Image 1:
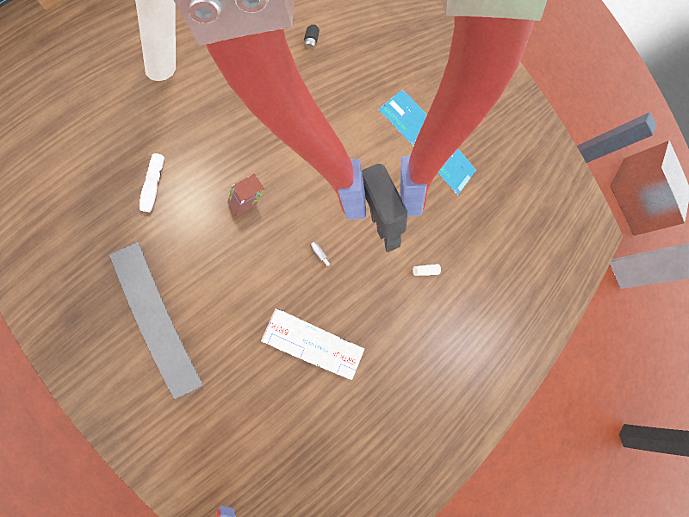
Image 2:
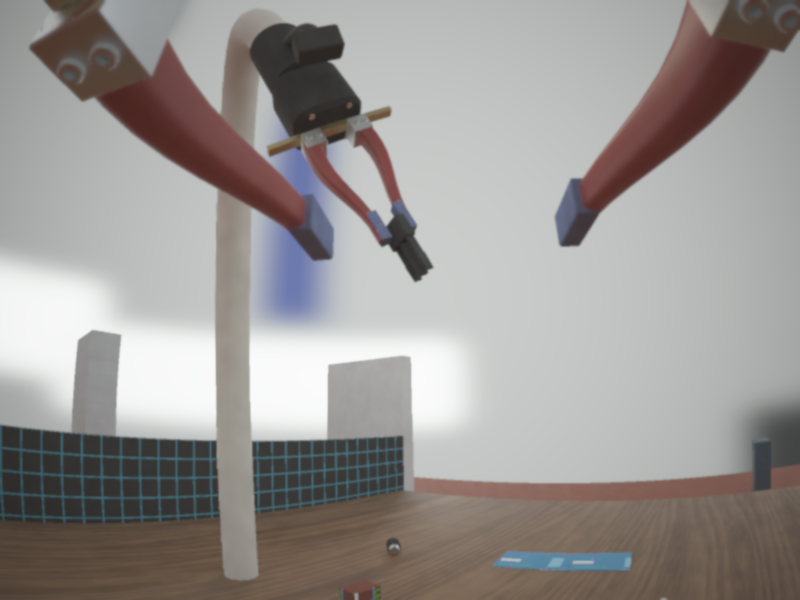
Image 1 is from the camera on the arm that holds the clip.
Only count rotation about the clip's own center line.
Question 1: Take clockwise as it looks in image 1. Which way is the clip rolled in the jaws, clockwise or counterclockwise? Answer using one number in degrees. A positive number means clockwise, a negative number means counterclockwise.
-21

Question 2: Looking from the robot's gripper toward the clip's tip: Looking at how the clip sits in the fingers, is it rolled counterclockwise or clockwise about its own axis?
counterclockwise

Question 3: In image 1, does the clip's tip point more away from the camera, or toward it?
away

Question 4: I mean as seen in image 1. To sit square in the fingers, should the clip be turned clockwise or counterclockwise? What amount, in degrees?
21° clockwise
